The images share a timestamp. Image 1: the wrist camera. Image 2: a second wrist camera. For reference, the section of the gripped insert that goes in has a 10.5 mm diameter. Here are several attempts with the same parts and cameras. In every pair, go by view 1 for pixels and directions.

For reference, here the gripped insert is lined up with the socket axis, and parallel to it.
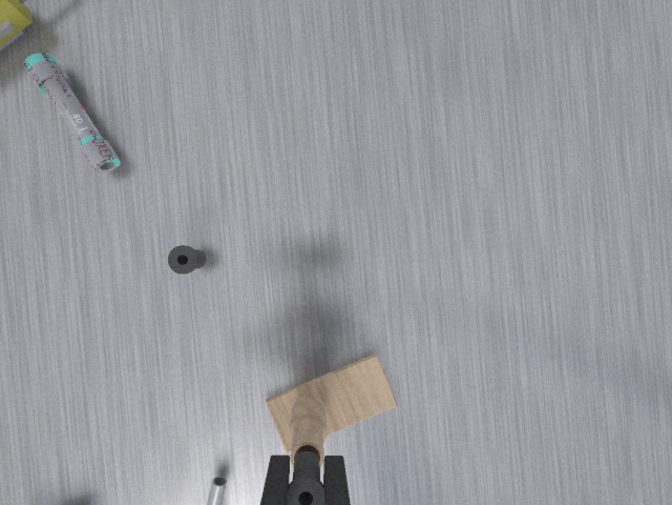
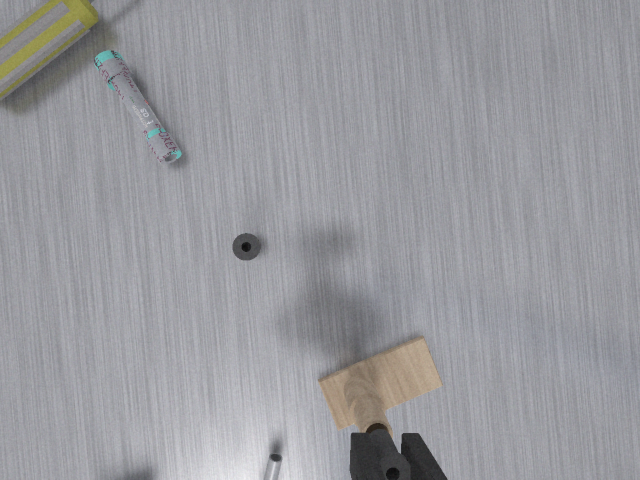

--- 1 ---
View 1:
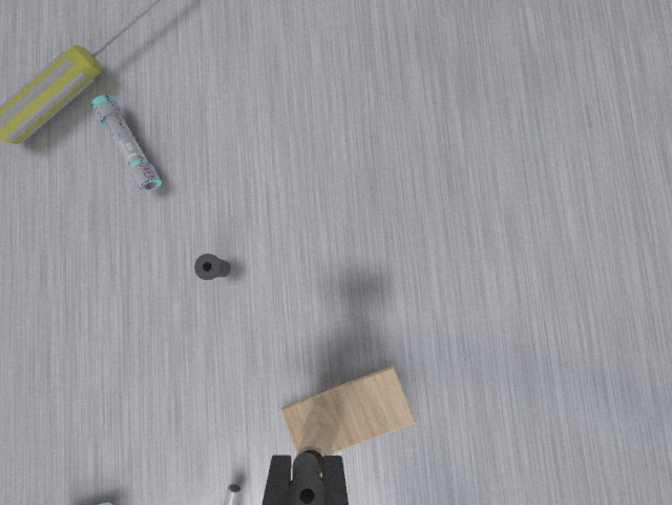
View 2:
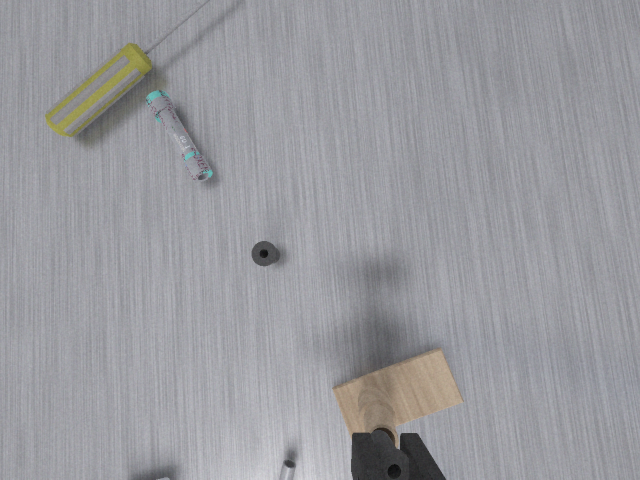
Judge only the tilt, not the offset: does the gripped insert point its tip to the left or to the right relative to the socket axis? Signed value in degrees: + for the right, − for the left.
-11.1

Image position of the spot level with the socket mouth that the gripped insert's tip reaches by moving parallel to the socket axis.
(306, 462)

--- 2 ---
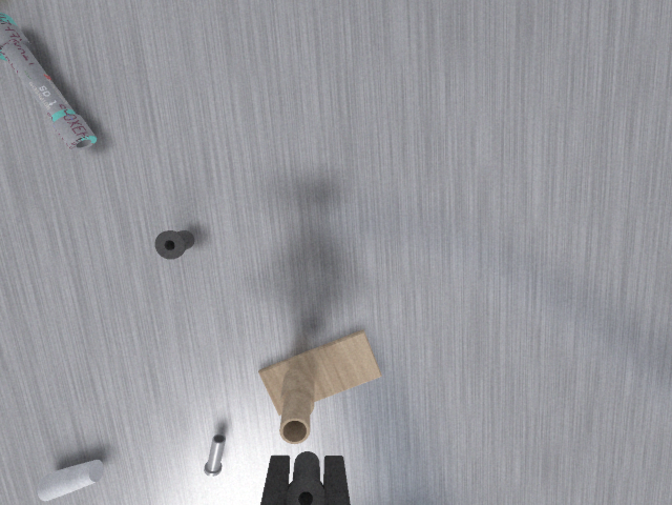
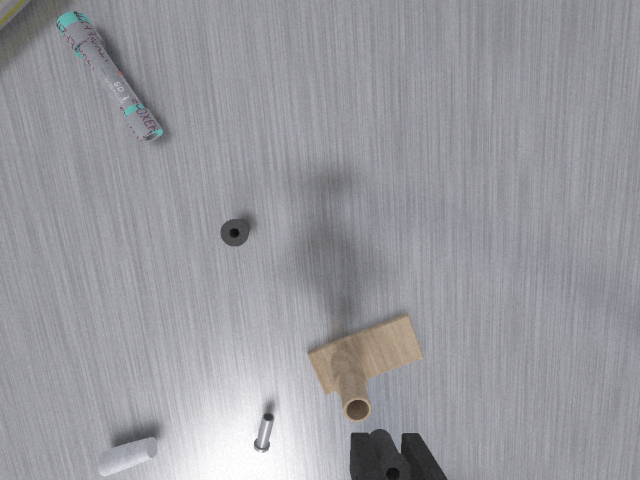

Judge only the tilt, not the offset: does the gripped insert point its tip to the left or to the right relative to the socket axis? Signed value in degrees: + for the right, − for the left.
+0.5

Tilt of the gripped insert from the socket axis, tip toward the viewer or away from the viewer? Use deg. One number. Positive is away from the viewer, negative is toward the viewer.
+10.3

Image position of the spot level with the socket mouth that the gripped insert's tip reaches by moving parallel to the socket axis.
(307, 431)

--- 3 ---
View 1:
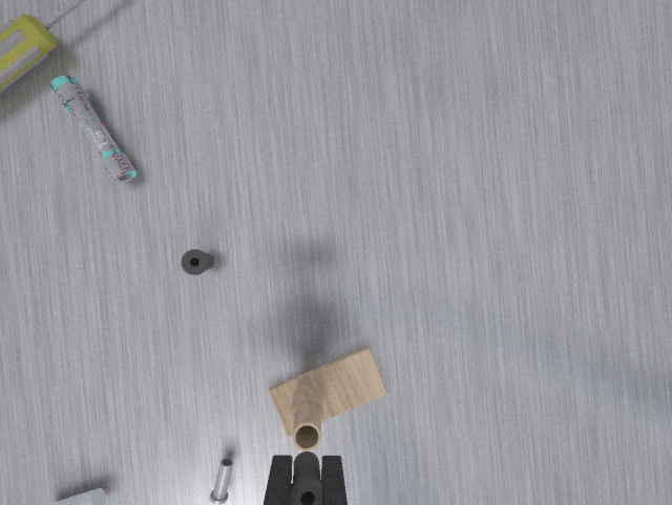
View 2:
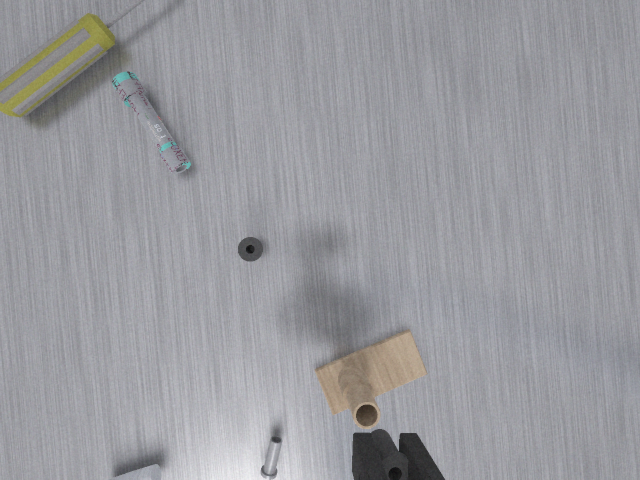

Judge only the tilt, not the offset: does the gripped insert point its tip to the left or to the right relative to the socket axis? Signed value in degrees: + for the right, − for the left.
-2.5

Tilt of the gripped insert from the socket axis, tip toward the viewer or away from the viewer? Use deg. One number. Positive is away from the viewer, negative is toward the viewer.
+0.1

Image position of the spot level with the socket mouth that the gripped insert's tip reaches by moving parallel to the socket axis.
(306, 433)

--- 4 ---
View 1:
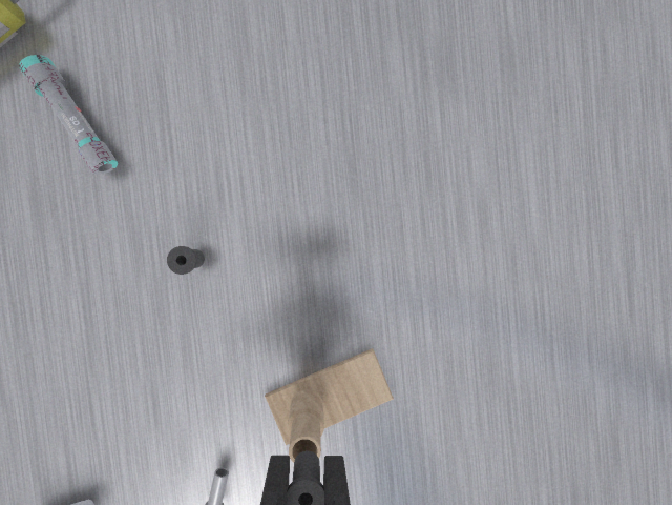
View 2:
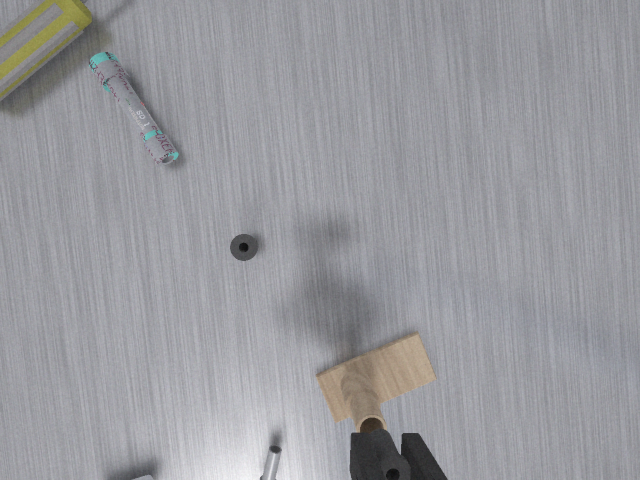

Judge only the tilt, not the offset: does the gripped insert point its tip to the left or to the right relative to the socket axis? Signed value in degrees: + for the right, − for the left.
0.0

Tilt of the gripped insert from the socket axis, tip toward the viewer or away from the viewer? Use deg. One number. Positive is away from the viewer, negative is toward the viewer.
0.0

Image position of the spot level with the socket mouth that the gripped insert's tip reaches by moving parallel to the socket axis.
(307, 449)

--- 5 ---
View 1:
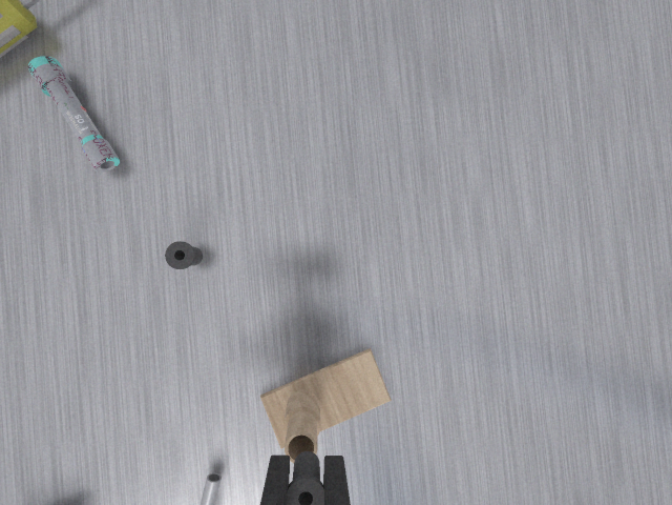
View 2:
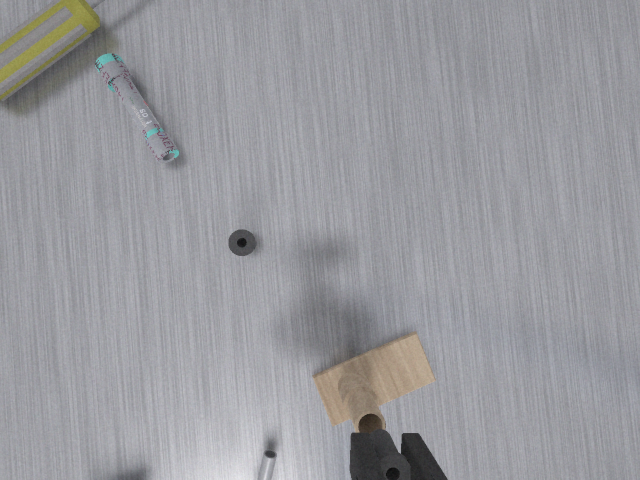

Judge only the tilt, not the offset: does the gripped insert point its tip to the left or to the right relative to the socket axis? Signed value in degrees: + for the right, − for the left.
+0.6

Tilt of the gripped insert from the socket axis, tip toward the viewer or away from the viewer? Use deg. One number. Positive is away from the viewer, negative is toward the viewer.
-1.8

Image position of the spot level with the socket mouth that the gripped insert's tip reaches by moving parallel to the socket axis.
(307, 456)
